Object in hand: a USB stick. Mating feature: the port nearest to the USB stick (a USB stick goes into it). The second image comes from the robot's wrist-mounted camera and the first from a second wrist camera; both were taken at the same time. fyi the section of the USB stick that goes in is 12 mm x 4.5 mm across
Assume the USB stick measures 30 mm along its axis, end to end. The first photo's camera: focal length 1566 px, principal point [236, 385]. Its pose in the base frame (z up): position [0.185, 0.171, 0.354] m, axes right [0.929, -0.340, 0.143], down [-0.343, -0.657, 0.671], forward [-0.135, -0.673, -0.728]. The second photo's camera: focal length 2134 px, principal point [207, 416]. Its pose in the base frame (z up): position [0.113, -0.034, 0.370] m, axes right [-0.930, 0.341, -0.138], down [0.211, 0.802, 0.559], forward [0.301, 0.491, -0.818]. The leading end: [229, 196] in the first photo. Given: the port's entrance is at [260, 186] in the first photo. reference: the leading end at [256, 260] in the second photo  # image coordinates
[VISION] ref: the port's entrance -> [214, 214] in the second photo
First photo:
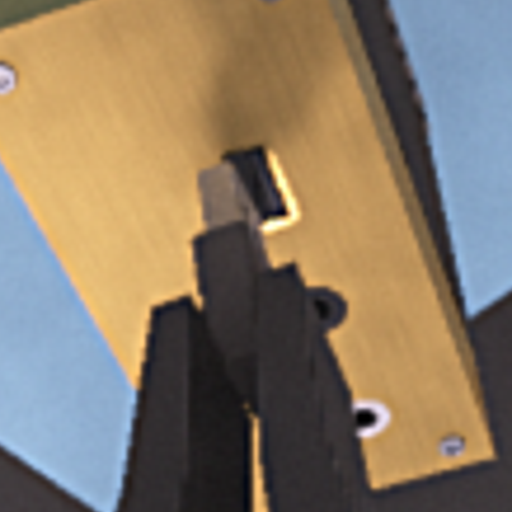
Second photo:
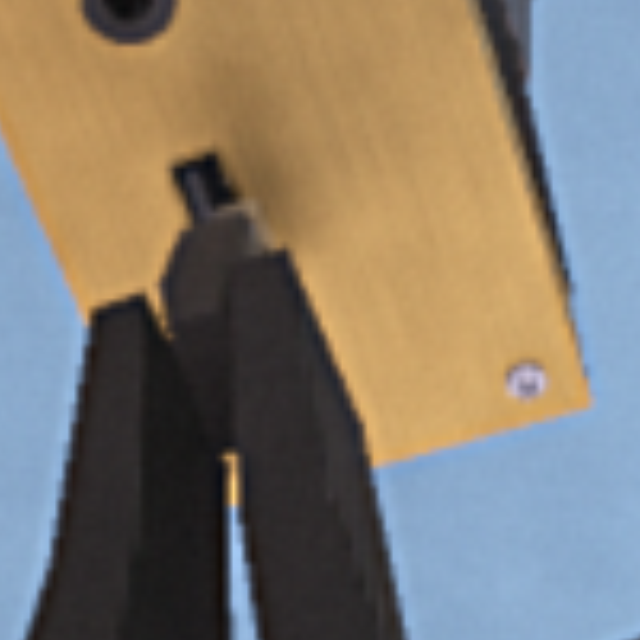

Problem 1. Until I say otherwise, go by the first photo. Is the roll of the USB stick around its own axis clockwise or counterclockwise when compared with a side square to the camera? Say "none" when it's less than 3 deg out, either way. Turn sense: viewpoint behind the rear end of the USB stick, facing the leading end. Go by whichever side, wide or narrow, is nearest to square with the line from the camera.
Counterclockwise
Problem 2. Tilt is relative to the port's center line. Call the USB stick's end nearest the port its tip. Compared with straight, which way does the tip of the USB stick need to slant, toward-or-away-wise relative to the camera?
Away from the camera
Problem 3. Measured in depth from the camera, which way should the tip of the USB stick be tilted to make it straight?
Away from the camera
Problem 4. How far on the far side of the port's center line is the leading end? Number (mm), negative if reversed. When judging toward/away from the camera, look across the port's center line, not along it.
-2.7
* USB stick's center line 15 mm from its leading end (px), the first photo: [244, 286]
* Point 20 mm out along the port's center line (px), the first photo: [269, 290]
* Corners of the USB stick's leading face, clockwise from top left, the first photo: [195, 171], [229, 159], [261, 219], [228, 231]
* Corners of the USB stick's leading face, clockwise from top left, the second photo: [213, 209], [258, 195], [299, 310], [255, 323]
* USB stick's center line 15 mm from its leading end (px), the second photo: [239, 318]
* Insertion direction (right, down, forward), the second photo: [0.04, -0.53, 0.85]
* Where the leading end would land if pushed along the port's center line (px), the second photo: [257, 237]
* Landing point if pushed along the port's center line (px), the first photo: [227, 172]
